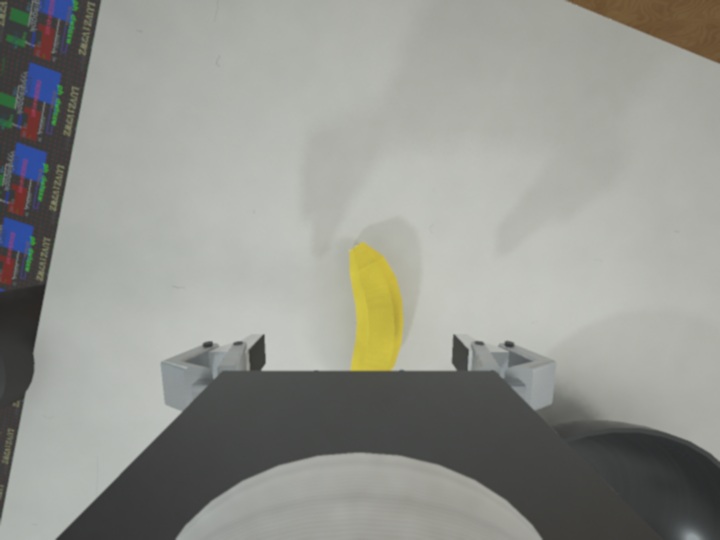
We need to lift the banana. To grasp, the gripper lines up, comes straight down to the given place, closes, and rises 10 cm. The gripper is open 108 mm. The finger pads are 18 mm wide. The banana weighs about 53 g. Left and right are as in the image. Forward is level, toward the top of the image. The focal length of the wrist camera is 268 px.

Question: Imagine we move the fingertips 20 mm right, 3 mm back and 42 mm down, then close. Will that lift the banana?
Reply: Yes

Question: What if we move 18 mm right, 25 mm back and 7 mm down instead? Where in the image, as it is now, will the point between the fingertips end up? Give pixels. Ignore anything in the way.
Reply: (388, 381)

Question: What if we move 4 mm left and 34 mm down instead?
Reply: (353, 327)

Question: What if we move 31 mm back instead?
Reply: (359, 398)

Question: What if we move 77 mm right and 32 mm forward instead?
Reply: (494, 295)

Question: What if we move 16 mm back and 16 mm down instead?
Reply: (358, 361)
